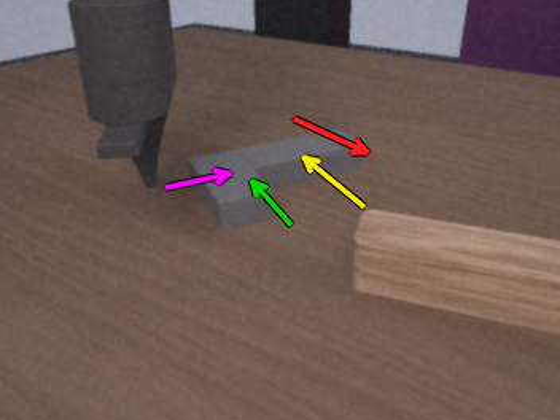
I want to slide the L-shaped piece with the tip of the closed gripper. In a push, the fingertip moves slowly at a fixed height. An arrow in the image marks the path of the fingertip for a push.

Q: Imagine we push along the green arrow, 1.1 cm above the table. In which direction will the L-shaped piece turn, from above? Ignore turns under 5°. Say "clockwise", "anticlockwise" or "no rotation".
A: clockwise
